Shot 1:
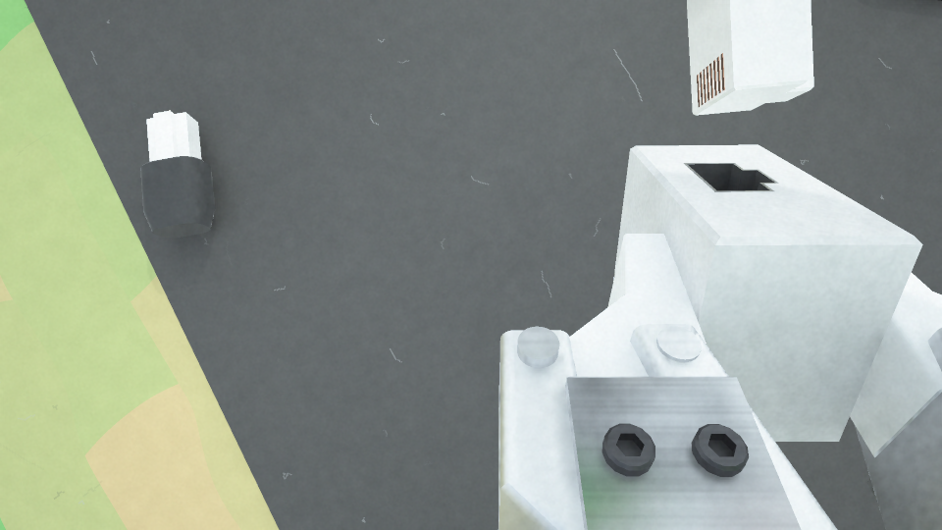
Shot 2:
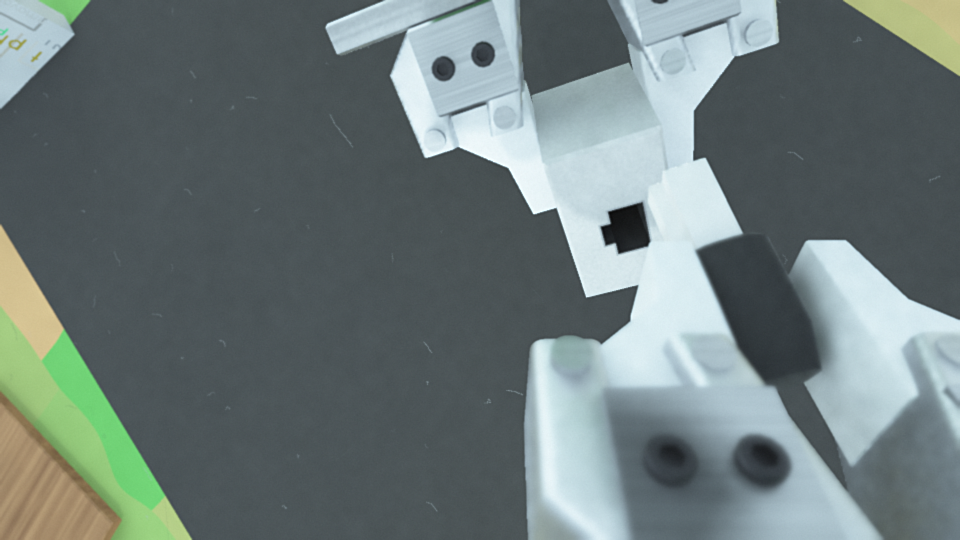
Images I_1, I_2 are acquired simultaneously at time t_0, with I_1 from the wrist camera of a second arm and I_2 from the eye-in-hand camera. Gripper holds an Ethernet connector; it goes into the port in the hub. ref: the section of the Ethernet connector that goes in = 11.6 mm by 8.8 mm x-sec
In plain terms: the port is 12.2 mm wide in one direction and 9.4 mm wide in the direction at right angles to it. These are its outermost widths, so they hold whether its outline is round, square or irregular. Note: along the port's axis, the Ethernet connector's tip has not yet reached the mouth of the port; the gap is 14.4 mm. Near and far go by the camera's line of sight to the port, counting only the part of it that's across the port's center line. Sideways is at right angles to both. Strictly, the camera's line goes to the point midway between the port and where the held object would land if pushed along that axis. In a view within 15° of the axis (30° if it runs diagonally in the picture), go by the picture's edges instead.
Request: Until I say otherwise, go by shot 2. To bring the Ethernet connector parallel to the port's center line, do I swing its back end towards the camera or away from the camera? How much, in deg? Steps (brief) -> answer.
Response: If it were straight, the Ethernet connector would be seen about 38° from end-on
It's seen about 62° from end-on
Its back end leans 62 - 38 = 24° away from the camera, so its leading end points towards the camera
Final answer: 24 degrees towards
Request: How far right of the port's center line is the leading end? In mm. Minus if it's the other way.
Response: 11.3
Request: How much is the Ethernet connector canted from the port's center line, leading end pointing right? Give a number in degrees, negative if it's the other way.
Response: -1
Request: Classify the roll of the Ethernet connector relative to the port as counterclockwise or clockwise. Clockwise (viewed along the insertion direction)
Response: Clockwise
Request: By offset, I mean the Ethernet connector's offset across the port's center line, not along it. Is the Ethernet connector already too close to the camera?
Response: Yes
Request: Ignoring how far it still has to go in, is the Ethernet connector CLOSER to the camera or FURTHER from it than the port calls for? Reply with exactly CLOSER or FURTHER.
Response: CLOSER
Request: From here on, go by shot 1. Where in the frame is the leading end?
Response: (744, 101)
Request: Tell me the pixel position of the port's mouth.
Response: (725, 176)
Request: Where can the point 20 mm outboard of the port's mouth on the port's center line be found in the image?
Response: (757, 27)
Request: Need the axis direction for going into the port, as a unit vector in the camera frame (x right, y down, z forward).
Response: [0.01, 0.88, 0.47]
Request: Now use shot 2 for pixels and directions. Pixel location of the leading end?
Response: (680, 183)
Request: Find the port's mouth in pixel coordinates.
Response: (630, 228)
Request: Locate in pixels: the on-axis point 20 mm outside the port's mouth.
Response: (652, 295)
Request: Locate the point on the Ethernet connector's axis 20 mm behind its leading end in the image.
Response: (730, 291)
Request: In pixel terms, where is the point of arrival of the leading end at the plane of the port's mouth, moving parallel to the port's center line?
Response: (659, 140)
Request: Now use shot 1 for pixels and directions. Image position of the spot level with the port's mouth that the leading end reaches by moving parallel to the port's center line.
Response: (716, 229)
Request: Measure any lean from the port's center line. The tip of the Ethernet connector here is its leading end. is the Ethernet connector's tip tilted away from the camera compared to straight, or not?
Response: no
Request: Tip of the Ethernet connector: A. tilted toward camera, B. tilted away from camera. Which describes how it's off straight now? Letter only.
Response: A
